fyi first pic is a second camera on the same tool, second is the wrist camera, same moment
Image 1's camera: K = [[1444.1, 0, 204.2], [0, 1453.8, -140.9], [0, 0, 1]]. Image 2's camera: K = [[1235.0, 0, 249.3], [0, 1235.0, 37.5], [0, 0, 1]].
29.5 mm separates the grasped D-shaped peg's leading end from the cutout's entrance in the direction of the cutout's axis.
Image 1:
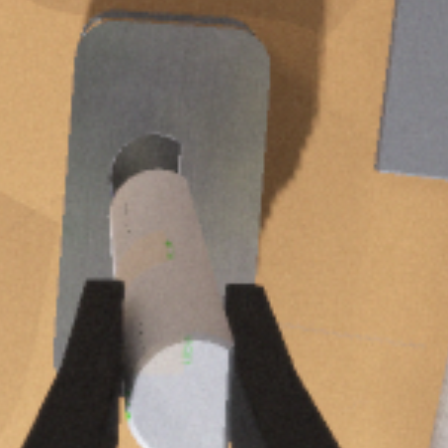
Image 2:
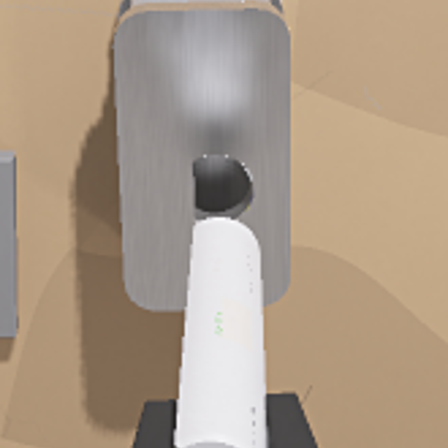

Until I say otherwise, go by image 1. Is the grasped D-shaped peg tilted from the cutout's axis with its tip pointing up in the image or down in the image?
Up
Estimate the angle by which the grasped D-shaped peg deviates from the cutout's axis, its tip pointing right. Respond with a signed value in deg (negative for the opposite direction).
-2
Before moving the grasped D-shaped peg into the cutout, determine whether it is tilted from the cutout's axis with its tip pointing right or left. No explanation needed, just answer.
Left
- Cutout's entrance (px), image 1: (153, 178)
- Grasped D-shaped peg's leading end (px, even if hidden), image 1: (156, 215)
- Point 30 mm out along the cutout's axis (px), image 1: (156, 216)
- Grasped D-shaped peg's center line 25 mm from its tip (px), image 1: (166, 263)
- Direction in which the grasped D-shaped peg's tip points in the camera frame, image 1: [-0.09, -0.05, 0.99]
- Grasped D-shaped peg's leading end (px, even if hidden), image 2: (219, 254)
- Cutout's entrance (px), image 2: (215, 190)
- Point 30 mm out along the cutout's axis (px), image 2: (219, 255)
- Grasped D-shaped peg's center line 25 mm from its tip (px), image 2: (216, 314)
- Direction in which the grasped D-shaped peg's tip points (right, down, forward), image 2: [-0.01, -0.26, 0.97]
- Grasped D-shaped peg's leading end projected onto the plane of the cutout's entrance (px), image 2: (215, 190)
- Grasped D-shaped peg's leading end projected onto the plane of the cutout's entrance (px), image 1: (153, 178)
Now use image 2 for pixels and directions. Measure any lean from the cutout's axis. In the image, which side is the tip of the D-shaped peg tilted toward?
Right
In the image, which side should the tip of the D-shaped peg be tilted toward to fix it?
Left
